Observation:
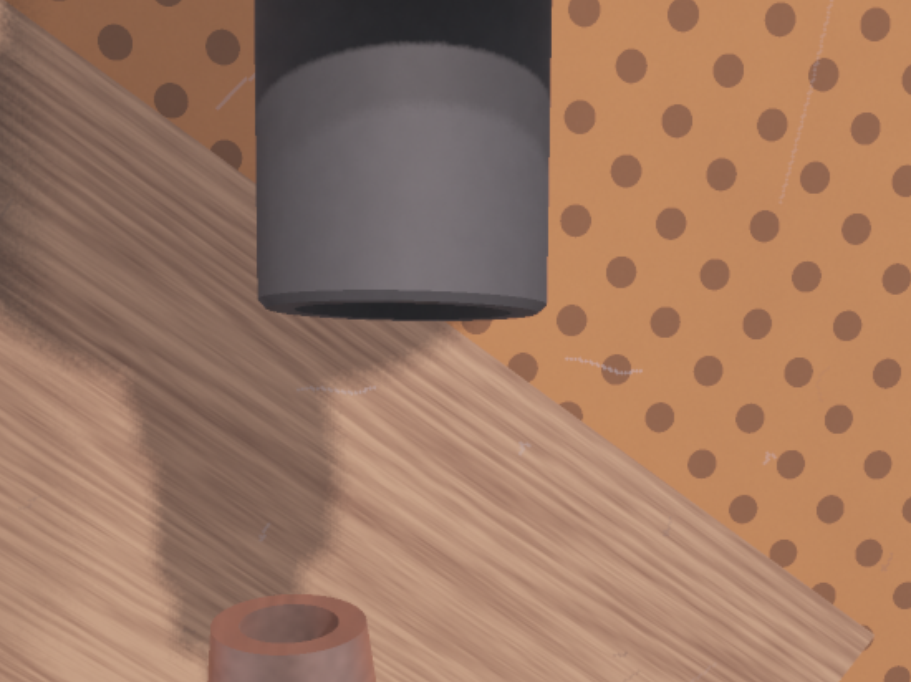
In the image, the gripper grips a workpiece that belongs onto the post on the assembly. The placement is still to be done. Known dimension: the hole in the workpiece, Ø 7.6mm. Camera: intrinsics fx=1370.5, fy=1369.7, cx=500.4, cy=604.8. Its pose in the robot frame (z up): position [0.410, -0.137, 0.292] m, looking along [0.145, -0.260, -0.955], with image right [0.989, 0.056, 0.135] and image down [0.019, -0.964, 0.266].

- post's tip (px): x=289, y=623
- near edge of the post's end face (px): x=286, y=655
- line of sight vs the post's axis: 67 deg
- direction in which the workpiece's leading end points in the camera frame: [-0.01, 0.99, 0.14]
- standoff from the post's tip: 0.0107 m
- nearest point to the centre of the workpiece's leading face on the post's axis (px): x=273, y=326
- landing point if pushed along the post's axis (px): x=407, y=593
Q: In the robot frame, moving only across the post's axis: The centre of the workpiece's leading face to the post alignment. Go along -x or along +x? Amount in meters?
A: -x, 0.0045 m
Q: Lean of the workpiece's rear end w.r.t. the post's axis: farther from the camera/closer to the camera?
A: farther
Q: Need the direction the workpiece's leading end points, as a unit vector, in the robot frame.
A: [0.03, -0.99, 0.13]
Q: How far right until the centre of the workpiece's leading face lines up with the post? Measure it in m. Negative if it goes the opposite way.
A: -0.0044
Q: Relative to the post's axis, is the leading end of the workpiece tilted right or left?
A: left
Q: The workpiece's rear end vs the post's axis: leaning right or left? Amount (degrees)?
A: right, 2 deg
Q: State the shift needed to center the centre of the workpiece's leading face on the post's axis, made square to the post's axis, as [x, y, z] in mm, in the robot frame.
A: [-4.5, -0.6, 2.3]
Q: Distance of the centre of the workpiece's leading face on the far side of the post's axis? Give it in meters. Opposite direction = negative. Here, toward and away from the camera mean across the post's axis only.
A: +0.0025
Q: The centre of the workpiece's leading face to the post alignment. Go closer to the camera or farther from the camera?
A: closer
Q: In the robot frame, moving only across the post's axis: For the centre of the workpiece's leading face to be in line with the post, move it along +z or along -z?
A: +z
